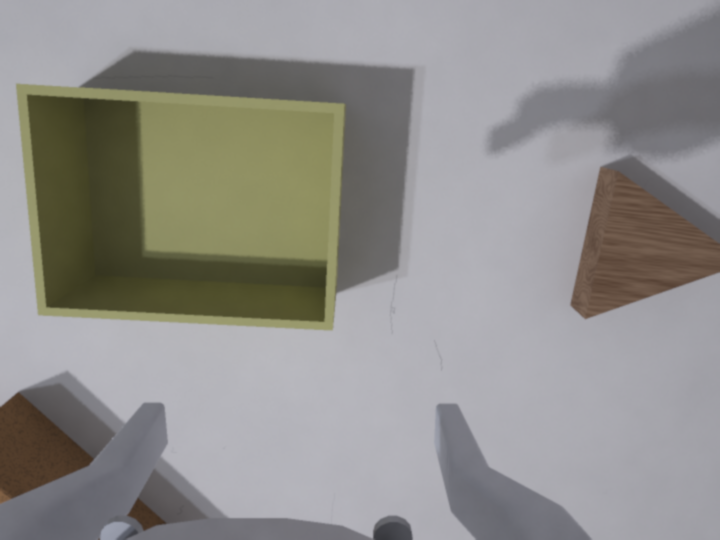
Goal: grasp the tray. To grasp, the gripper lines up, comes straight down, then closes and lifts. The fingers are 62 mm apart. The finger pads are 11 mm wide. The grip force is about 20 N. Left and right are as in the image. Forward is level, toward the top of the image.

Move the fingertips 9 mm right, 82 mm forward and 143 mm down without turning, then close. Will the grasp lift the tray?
No

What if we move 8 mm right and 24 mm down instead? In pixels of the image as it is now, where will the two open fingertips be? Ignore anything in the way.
[223, 378] and [452, 379]

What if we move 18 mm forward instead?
[159, 352] and [437, 353]

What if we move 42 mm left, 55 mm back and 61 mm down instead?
[115, 473] and [289, 473]
